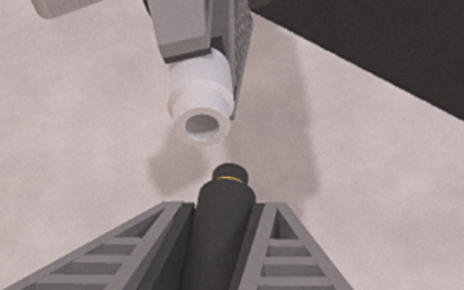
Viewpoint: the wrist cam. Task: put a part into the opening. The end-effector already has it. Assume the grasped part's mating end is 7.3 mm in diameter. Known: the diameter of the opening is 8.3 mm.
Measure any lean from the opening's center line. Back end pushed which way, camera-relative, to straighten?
Toward the camera.
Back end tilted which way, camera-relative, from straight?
Away from the camera.
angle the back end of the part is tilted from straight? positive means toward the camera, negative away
-2°
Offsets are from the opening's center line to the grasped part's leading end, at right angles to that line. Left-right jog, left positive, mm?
5.4 mm
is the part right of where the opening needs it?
yes
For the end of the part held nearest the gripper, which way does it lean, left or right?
left
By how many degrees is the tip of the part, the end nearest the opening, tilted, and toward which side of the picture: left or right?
10° to the right
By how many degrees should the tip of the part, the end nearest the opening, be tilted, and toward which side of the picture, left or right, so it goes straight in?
10° to the left
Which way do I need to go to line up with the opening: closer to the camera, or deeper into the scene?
Deeper into the scene.
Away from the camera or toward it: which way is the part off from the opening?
toward
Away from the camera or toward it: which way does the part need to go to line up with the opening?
away
